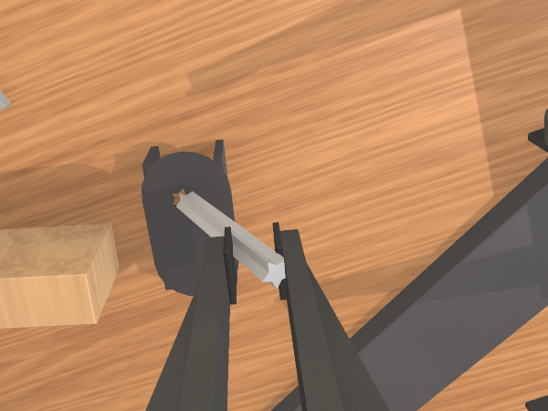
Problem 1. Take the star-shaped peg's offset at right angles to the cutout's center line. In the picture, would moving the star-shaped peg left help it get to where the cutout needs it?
Yes
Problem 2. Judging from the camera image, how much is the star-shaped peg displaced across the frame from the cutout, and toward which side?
2.0 mm toward the right
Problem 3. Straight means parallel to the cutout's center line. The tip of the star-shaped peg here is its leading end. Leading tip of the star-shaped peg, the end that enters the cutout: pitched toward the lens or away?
Away
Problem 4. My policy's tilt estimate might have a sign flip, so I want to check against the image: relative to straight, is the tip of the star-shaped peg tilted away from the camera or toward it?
The tip is tilted away from the camera.
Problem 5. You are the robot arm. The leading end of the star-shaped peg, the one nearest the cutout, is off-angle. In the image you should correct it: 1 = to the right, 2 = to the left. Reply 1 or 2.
1
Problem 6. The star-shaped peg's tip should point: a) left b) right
b
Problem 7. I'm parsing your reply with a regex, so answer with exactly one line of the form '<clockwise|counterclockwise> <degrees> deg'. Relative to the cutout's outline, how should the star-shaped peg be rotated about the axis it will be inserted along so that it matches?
counterclockwise 24 deg
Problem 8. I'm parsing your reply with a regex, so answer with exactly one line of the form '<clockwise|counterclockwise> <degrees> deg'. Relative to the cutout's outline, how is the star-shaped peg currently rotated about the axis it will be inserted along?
clockwise 24 deg
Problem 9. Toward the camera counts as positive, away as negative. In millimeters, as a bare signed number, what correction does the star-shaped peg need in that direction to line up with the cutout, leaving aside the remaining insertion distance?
-0.8
